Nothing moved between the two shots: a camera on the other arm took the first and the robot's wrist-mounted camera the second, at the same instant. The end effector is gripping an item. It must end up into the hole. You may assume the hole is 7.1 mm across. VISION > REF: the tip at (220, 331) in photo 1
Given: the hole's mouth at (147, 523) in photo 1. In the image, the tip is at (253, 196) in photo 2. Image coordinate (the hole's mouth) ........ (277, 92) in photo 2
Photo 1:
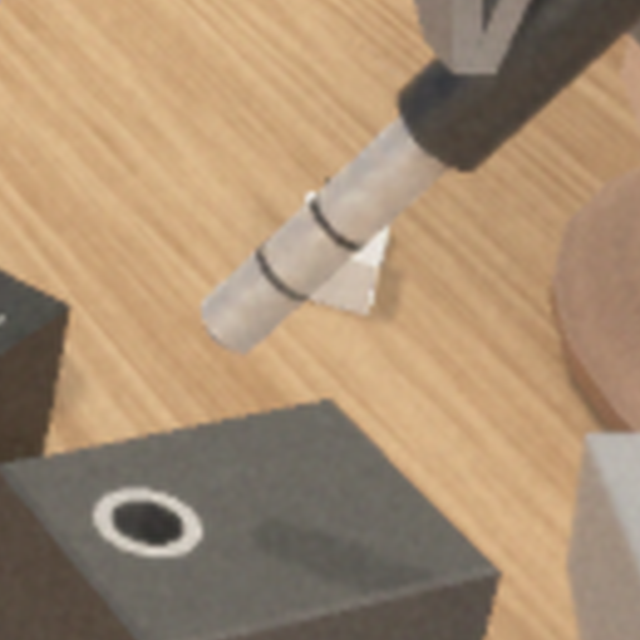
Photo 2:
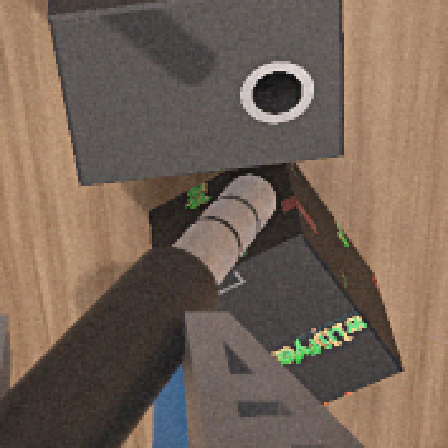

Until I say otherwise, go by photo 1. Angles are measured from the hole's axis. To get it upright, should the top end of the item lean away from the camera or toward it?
away
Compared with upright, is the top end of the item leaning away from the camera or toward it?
toward
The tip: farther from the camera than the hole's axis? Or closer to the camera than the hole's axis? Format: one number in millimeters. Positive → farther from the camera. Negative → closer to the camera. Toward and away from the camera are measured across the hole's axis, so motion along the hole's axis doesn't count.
+5
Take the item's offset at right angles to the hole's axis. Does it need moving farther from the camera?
No.
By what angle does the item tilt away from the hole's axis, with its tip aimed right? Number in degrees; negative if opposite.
-30
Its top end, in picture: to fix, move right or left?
left
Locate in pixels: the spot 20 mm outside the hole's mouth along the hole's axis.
(183, 344)
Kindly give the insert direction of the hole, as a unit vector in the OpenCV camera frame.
[-0.13, 0.89, 0.43]
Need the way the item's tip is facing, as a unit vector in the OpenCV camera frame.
[-0.58, 0.65, 0.48]
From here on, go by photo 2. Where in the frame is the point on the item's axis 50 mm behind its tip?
(93, 385)
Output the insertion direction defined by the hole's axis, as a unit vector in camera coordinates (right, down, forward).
[0.00, -0.58, 0.81]
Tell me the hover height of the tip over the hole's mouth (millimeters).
19 mm
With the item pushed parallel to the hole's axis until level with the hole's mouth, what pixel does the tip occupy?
(236, 111)
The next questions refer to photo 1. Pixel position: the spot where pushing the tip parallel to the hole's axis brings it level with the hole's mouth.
(186, 497)
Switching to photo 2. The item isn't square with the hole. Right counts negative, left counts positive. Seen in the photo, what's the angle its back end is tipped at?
18°
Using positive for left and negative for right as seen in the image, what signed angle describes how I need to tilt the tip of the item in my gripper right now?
18°
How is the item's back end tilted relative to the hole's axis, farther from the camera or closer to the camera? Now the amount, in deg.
Closer, 24°
